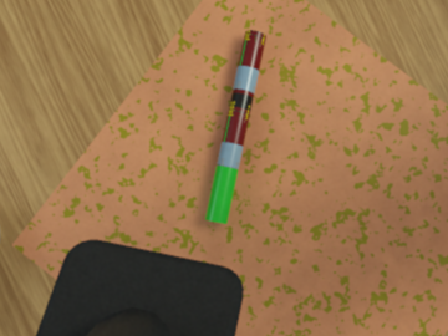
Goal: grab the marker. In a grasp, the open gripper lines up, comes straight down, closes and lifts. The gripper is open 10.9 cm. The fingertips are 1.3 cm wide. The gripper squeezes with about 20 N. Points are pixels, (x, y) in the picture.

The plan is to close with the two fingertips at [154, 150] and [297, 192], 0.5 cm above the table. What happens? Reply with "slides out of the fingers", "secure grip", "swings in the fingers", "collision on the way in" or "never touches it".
secure grip
